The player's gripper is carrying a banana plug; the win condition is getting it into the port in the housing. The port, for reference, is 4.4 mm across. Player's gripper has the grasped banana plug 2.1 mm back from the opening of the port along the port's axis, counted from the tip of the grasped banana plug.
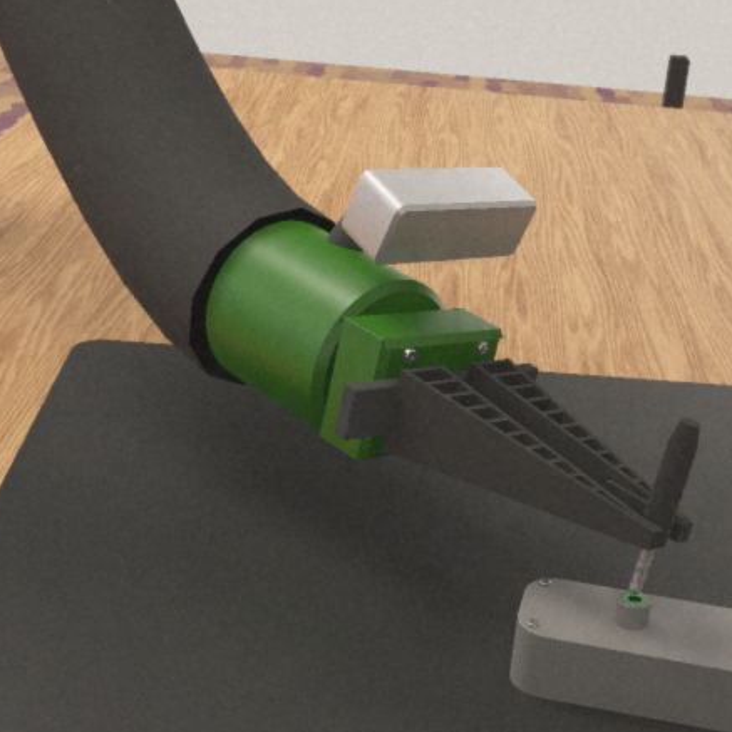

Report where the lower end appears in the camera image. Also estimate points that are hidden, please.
[634, 592]
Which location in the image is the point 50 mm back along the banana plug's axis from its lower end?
[682, 444]
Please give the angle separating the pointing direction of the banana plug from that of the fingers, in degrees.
90 deg
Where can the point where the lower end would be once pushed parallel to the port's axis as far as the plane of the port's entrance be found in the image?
[633, 598]
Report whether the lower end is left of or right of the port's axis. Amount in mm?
Left, 0.5 mm
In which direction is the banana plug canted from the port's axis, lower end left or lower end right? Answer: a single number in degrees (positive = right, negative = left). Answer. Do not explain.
-8
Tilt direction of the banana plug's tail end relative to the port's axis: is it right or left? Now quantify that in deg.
Right, 8 deg
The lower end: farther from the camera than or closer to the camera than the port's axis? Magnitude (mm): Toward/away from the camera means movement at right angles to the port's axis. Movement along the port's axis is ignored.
Farther, 0.4 mm
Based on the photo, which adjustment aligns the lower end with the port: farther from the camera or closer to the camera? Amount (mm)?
Closer, 0.4 mm
